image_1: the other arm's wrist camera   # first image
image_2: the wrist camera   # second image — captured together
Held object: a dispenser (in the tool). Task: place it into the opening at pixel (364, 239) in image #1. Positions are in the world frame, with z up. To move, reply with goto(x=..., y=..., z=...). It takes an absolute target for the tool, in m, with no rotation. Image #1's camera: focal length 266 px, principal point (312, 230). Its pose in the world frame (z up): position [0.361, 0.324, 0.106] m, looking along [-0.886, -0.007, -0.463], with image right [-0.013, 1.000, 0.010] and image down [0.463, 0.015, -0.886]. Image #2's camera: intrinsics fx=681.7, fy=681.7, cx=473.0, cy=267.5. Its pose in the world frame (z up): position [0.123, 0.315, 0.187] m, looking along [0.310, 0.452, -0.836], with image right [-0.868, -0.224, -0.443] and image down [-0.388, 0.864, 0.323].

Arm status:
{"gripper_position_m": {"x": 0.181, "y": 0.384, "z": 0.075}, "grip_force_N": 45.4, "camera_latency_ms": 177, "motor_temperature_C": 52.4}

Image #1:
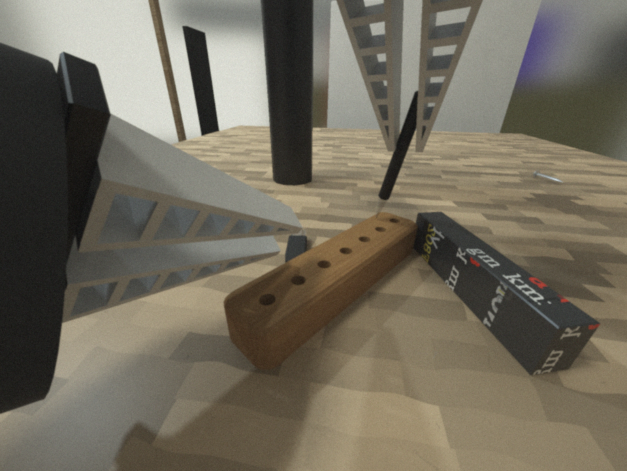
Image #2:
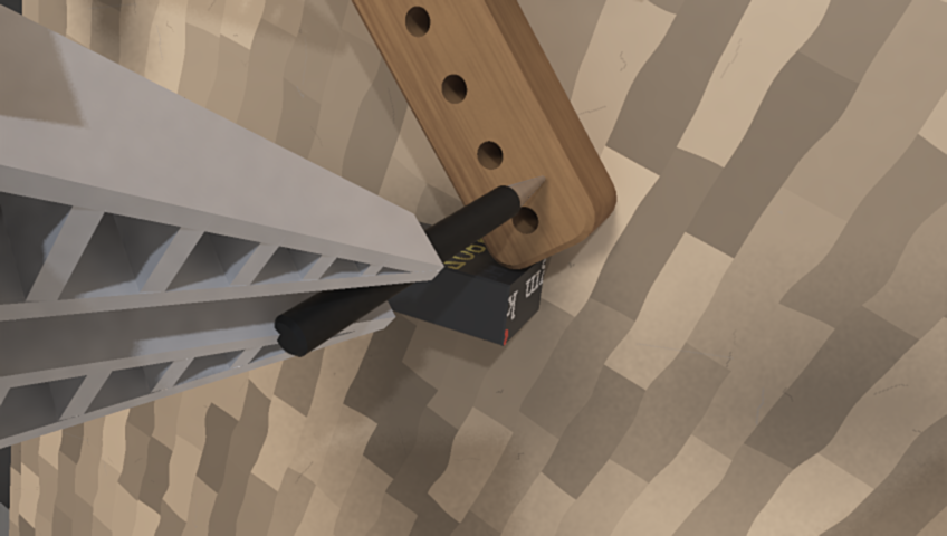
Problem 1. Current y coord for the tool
0.384
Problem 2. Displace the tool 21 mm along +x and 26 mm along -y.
goto(x=0.202, y=0.358, z=0.075)
